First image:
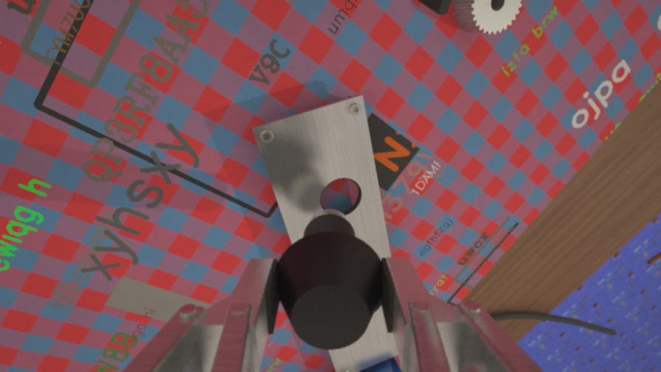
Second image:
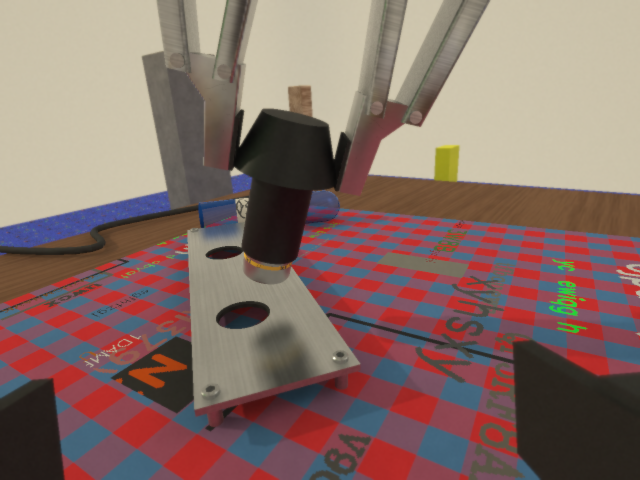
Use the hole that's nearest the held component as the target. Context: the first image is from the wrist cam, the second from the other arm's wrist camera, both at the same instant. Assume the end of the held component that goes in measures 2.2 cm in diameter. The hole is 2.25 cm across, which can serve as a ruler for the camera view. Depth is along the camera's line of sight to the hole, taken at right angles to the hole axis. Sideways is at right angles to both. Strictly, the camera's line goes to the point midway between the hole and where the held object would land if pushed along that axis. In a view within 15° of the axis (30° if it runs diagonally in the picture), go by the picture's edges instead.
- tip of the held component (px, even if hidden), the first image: [329, 227]
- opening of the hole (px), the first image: [341, 197]
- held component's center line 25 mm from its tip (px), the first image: [329, 251]
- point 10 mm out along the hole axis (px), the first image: [346, 206]
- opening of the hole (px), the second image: [243, 314]
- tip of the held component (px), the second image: [265, 271]
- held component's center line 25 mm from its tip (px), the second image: [275, 222]
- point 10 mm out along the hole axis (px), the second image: [240, 294]
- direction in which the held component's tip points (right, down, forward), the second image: [-0.22, 0.88, 0.41]
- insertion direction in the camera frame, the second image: [0.05, 0.94, 0.33]
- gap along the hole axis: 16.7 mm
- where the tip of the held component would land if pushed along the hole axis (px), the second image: [269, 303]
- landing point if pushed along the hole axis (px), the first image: [321, 212]
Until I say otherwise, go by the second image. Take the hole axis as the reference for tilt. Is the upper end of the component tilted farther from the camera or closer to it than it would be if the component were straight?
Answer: closer
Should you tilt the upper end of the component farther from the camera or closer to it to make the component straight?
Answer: farther
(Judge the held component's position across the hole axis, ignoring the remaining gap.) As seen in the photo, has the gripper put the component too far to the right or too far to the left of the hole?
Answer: It has put it too far to the right.
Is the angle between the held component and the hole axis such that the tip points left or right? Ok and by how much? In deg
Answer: 14° left
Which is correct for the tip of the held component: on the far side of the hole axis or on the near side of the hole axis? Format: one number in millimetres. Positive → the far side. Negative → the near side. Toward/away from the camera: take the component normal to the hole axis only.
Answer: 6.1
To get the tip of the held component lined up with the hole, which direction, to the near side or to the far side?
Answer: near side
